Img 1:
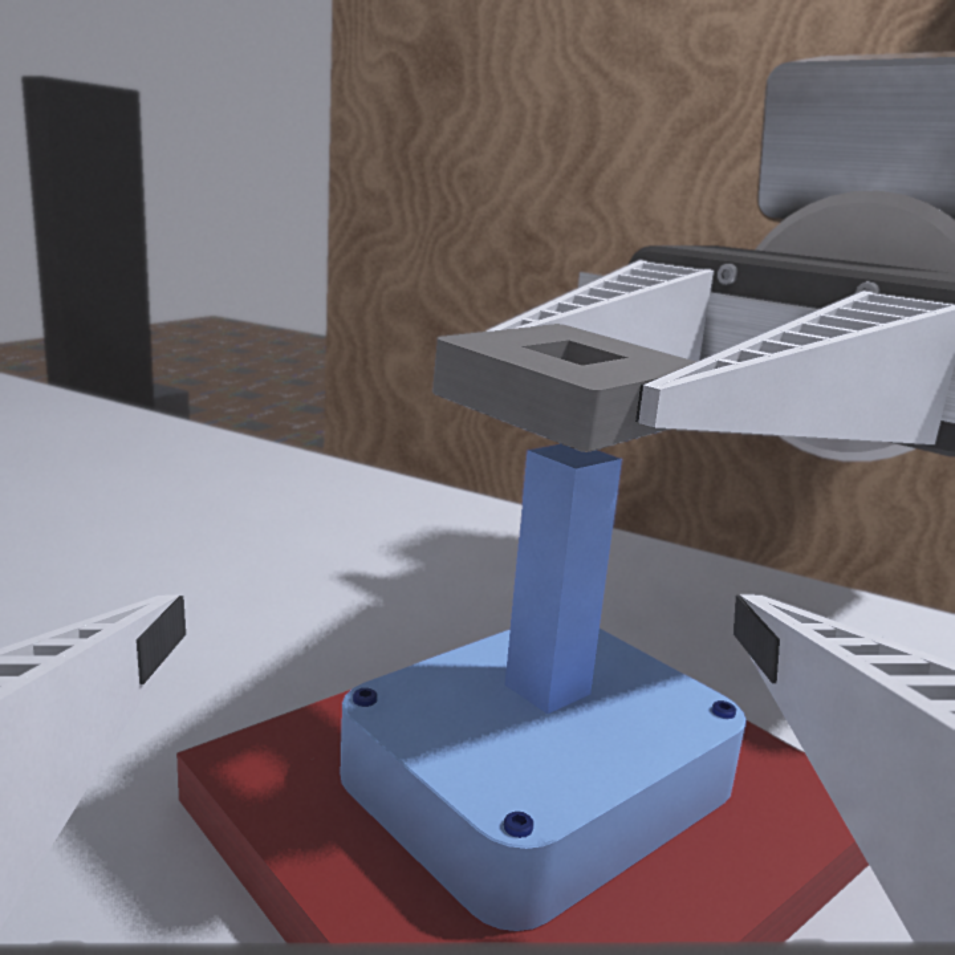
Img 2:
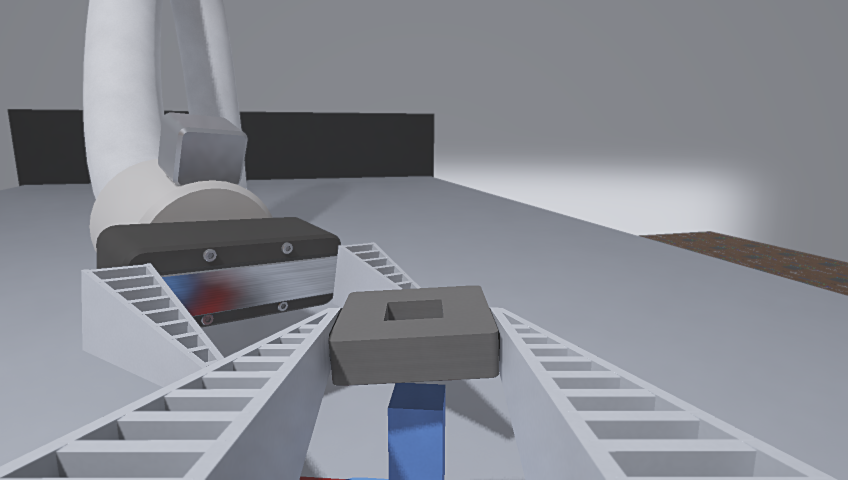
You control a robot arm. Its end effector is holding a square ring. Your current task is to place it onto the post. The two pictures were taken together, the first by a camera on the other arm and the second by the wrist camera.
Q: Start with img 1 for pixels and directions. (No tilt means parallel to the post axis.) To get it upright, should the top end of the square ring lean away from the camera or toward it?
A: away
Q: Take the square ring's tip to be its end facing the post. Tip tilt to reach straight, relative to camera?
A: 2° toward the camera.
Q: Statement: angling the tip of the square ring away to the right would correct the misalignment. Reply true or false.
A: true
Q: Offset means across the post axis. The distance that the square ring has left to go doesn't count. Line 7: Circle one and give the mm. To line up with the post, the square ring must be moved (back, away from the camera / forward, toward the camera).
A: Back, away from the camera, 3.7 mm
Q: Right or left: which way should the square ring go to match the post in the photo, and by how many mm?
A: Right, 2.3 mm
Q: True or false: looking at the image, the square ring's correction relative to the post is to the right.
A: True
